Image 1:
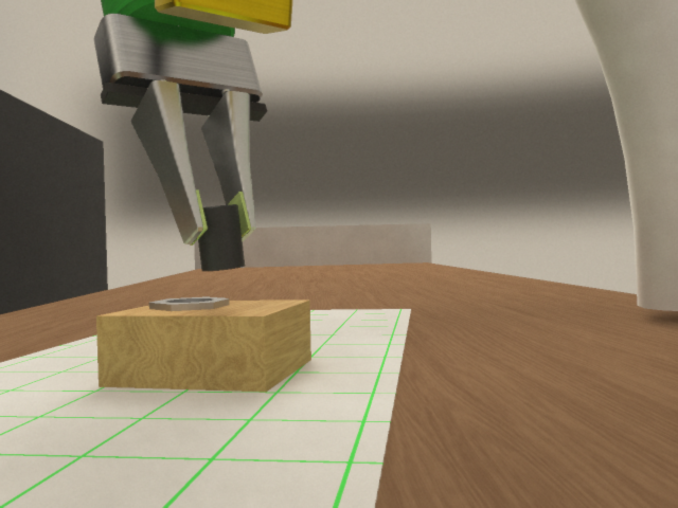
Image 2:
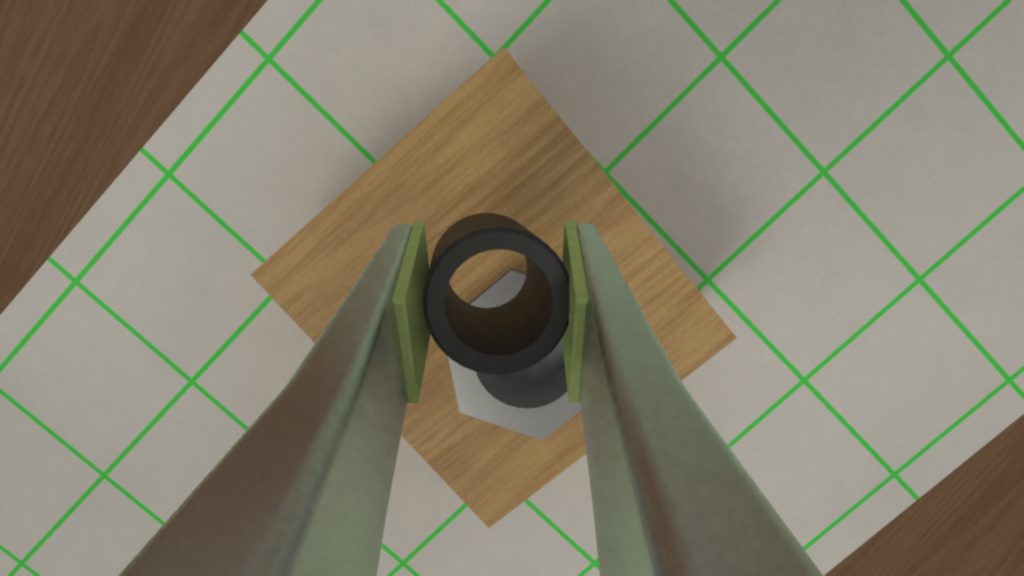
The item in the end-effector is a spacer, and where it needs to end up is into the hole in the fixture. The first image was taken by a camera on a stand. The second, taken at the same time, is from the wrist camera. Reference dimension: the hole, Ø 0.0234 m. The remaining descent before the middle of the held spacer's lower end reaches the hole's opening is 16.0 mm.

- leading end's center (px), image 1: [223, 268]
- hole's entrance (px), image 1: [189, 300]
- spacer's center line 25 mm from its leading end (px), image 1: [217, 216]
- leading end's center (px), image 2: [487, 268]
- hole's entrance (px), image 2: [527, 357]
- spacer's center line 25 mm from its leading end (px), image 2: [496, 296]
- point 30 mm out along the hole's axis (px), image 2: [531, 412]
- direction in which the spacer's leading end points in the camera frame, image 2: [-0.10, -0.19, 0.98]
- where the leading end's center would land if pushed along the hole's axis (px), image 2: [490, 256]
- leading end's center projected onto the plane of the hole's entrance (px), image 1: [224, 301]
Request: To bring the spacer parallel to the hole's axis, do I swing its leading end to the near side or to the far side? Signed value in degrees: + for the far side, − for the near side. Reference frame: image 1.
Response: -3
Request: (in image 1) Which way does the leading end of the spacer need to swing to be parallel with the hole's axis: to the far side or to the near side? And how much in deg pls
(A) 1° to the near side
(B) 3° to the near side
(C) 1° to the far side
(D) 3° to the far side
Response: B
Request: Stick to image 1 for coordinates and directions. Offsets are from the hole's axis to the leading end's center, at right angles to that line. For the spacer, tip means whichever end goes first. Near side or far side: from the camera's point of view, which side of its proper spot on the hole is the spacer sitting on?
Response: Near side
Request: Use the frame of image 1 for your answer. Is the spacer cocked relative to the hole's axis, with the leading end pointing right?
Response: yes
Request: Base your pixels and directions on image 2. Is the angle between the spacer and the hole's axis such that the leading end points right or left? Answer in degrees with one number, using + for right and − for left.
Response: -6
